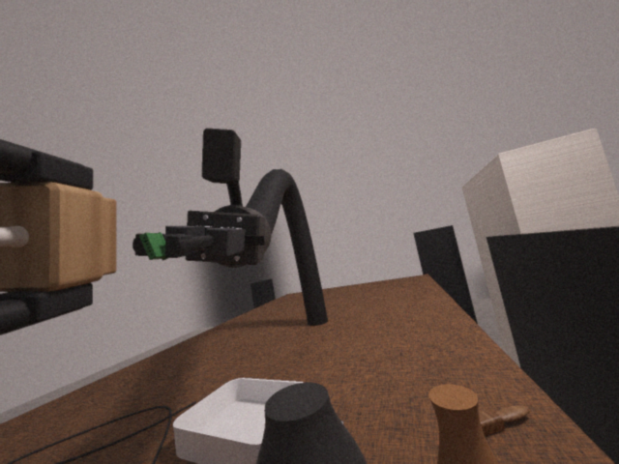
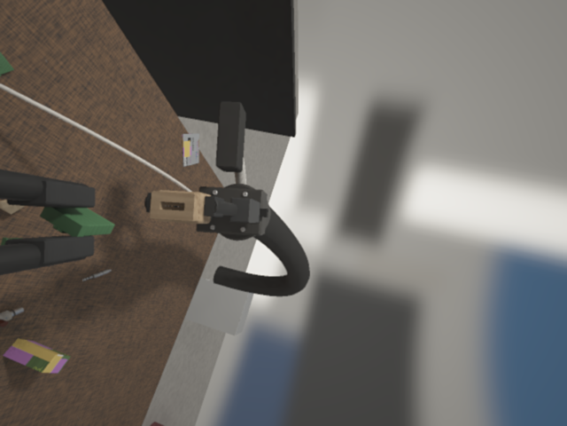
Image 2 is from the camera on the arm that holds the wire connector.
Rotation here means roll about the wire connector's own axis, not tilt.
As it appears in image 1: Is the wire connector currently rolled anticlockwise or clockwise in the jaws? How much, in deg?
28 degrees anticlockwise
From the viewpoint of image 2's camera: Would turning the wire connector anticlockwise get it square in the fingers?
Yes
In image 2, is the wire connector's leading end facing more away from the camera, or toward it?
Away
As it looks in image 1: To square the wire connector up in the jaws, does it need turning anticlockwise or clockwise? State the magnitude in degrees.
28 degrees clockwise
